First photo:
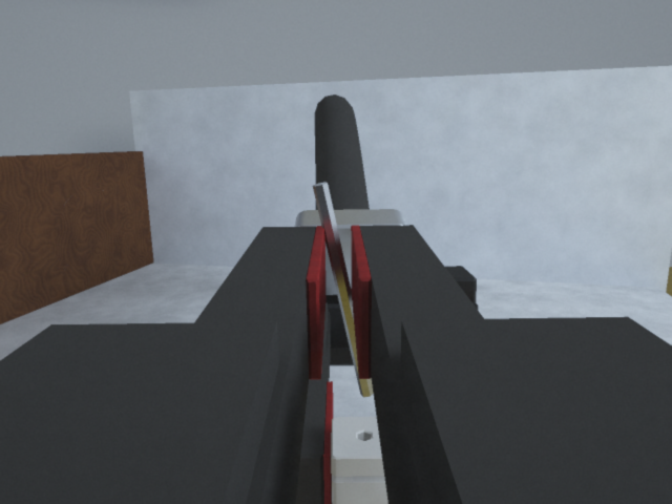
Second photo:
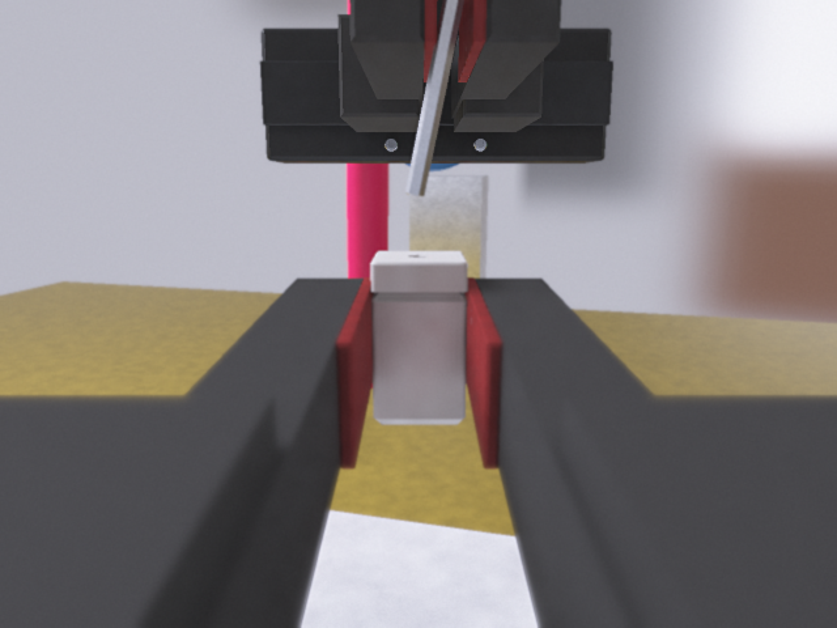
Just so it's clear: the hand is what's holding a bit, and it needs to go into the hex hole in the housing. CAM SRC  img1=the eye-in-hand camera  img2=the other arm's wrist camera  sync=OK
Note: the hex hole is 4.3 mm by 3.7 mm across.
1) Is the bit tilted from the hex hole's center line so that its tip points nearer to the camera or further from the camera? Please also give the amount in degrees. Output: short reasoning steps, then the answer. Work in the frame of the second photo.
If it were straight, the bit would be seen about 88° from end-on
It's seen about 88° from end-on
Its tail end leans 88 - 88 = 0°
=> 0°

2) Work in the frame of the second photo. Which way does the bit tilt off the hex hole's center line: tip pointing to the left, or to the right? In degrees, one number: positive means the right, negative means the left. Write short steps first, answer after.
Tip at [414, 195]
30 mm back along its center line: [448, 28]
If it were straight, that would be at [414, 24]
The difference has a component of 33.7 px to the right
At about 5.6 px/mm, that's 33.7 / 5.6 = 6.0 mm
Its tail end leans asin(6.0 / 30) = 12° that way, so its tip points to the left
=> -12

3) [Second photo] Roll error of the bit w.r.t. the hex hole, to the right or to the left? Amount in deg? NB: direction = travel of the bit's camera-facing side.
Unclear from this view: probably between 14° right and 44° right. I'd look again from closer, or from another side.

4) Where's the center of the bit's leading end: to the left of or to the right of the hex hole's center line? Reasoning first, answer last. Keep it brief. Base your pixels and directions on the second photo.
Tip at [414, 195], hex hole at [419, 256]
Gap along the axis ≈ 11.6 mm
Pushed straight in, it lands at [414, 256]
Its miss has a component of 4.6 px to the left
Scale that way ≈ 5.17 px/mm
Offset = 4.6 / 5.17 = 0.9 mm
=> left
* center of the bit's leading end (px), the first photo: [367, 394]
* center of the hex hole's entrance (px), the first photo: [364, 435]
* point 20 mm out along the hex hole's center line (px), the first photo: [364, 366]
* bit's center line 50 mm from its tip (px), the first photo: [325, 210]
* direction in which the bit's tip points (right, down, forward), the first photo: [0.21, 0.95, 0.23]
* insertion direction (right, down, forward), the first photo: [0.01, 0.97, 0.23]
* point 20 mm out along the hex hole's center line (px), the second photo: [419, 149]
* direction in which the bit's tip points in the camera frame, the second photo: [-0.20, 0.96, 0.21]
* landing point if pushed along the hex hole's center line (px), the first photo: [367, 433]

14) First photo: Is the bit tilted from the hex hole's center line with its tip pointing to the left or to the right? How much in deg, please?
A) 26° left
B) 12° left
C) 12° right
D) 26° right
C
